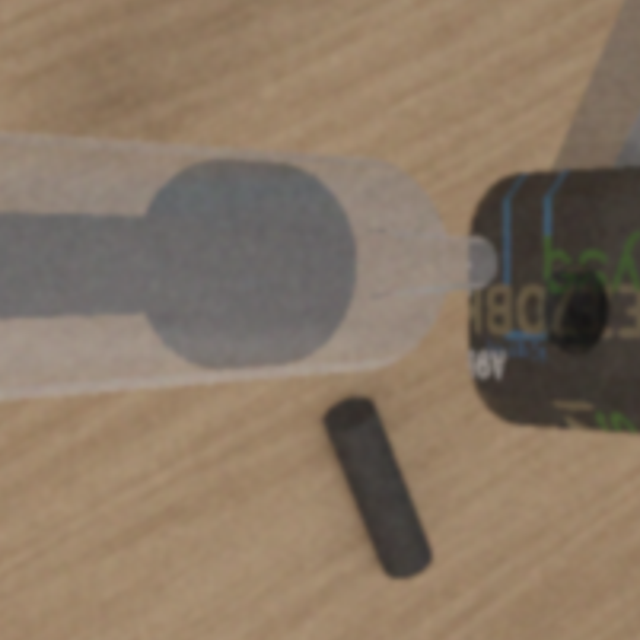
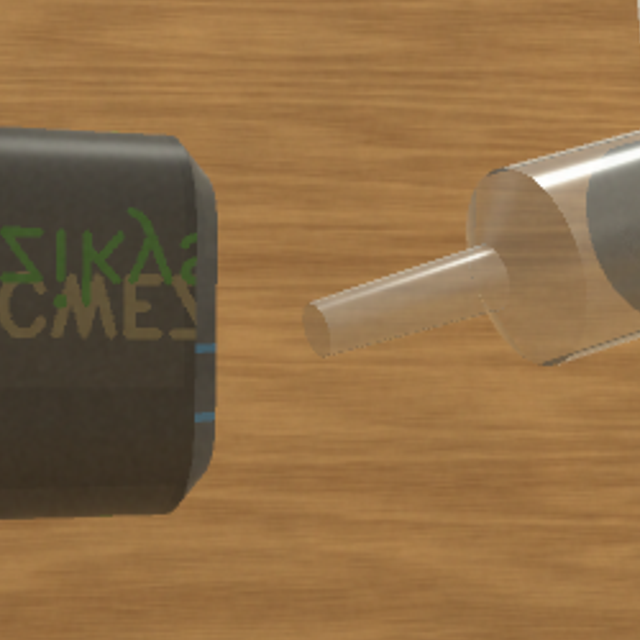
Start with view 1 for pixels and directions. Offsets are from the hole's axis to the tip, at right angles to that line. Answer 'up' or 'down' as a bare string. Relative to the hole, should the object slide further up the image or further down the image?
down
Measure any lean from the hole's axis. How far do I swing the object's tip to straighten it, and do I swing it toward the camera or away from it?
16°, toward the camera
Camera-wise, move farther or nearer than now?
Nearer
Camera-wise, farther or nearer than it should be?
Farther
